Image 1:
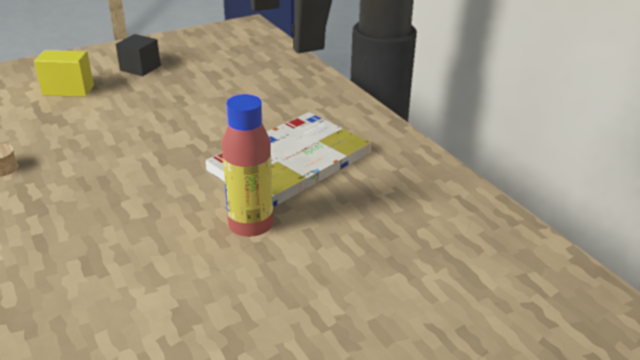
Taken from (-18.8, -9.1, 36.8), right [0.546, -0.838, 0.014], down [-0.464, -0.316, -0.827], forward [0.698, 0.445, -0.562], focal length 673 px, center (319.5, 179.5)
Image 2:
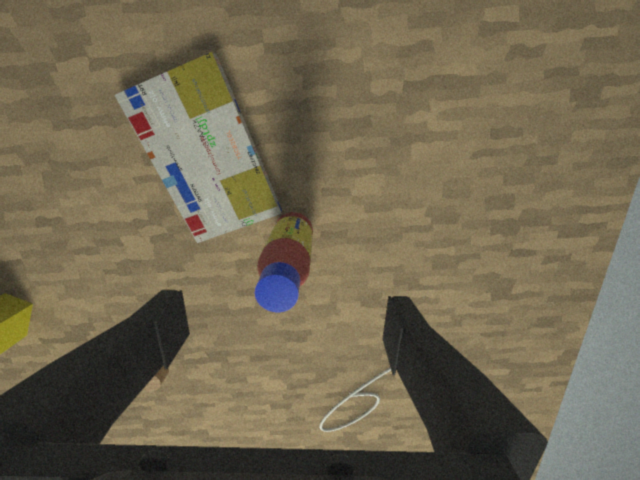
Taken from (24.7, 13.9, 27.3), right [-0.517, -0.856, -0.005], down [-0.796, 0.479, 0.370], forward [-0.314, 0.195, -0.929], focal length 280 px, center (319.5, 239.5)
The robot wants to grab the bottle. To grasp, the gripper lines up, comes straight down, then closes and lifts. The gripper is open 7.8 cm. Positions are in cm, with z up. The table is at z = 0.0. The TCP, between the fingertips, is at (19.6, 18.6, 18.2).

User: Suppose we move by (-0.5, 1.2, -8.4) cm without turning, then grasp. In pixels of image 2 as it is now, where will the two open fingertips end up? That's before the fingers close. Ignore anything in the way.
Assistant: (232, 250) and (346, 253)

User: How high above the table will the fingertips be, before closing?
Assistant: 9.8 cm

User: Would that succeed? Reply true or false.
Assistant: false
